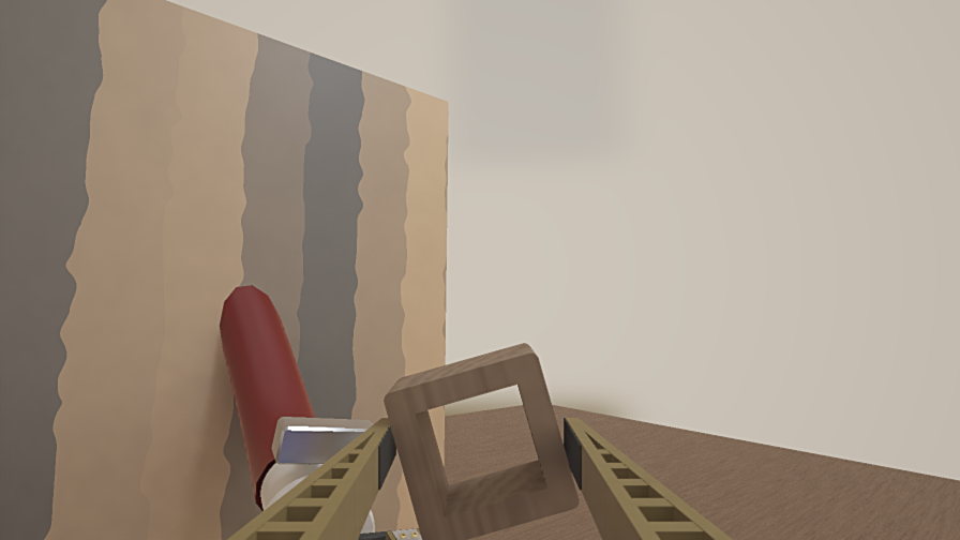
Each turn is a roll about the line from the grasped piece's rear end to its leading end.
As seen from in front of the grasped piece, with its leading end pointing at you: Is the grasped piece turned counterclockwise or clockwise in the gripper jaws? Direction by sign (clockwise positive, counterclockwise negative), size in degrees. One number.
15.8
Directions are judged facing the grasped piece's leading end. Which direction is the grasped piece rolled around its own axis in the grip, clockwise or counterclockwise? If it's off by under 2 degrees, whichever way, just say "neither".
clockwise
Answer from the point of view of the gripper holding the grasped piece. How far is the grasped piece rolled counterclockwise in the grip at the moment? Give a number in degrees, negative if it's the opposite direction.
15.8
